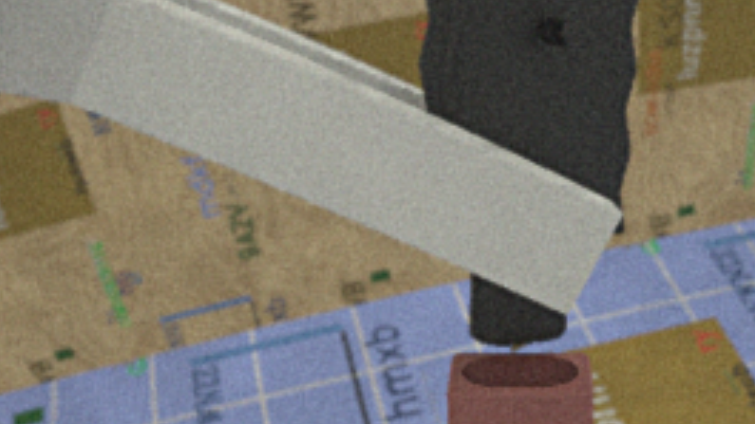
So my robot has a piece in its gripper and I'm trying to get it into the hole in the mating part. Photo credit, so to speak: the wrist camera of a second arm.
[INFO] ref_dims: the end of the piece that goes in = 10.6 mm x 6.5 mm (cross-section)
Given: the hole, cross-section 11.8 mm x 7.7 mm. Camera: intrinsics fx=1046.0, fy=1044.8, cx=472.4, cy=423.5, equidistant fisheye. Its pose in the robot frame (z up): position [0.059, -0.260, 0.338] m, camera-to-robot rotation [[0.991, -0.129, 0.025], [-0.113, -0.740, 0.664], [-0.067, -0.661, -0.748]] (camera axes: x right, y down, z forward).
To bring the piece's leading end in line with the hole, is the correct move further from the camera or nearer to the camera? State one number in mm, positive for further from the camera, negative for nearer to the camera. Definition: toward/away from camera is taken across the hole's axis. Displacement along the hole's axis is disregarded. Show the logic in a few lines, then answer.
Tip at (517, 334), hole at (520, 370)
Gap along the axis ≈ 2.4 mm
Pushed straight in, it lands at (517, 355)
Its miss has a component of 15.8 px further from the camera
Scale that way ≈ 3.96 px/mm
Offset = 15.8 / 3.96 = 4.0 mm
So: -4.0
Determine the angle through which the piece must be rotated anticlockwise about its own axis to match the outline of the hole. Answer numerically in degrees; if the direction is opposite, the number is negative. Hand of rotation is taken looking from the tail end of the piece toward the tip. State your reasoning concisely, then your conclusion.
Across its tip, its midline runs from (474, 340) to (558, 328)
Matched to the hole, that would run from (469, 331) to (565, 336)
So it's rolled about 30° anticlockwise
So: -30
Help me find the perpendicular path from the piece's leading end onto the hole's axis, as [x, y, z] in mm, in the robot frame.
[-0.2, -3.7, 1.5]
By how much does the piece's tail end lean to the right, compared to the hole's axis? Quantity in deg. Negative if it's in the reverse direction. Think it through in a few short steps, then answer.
Tip at (517, 334)
30 mm back along its center line: (532, 37)
If it were straight, that would be at (513, 38)
The difference has a component of 19.1 px to the right
At about 10.66 px/mm, that's 19.1 / 10.66 = 1.8 mm
Its tail end leans asin(1.8 / 30) = 3° that way, so its tip points to the left
So: 3
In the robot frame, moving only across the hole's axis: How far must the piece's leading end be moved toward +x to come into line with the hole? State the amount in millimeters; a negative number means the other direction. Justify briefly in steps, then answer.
Move to the right ≈ 0.3 mm, along [0.99, -0.14, -0.03]
Move further from the camera ≈ -4.0 mm, along [0.12, 0.92, -0.37]
x: 0.3 × 0.99 + -4.0 × 0.12 = -0.2 mm
So: -0.2
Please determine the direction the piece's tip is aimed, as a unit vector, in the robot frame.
[-0.14, -0.40, -0.91]
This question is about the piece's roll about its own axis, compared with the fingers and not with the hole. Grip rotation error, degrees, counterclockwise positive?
+24°
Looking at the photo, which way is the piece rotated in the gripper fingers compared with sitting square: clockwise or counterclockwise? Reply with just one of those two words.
counterclockwise
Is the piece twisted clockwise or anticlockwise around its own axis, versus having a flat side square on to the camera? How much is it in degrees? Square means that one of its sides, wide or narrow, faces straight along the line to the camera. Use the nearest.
Anticlockwise, 31°
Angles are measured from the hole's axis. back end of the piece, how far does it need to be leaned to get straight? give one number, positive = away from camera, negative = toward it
-3°
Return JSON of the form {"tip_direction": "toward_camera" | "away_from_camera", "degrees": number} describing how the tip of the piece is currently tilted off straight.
{"tip_direction": "toward_camera", "degrees": 3}
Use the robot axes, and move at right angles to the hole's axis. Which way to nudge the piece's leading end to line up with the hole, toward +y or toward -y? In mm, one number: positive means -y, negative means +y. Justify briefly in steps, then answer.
Move to the right ≈ 0.3 mm, along [0.99, -0.14, -0.03]
Move further from the camera ≈ -4.0 mm, along [0.12, 0.92, -0.37]
y: 0.3 × -0.14 + -4.0 × 0.92 = -3.7 mm
So: 3.7
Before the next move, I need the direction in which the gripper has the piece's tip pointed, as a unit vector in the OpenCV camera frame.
[-0.04, 0.91, 0.41]
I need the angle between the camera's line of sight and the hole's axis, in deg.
66°
